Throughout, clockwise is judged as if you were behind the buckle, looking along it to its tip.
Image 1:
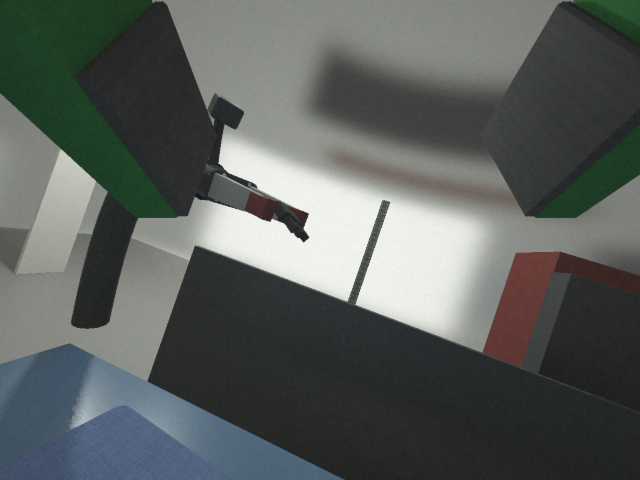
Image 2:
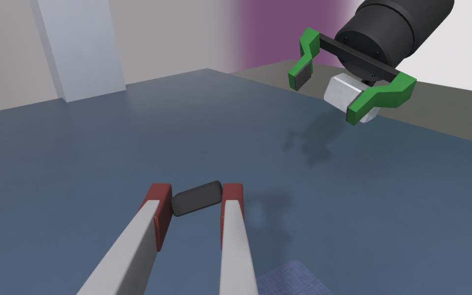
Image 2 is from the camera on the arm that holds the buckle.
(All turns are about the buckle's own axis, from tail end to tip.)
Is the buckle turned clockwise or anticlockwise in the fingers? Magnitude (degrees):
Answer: 18.4 deg anticlockwise
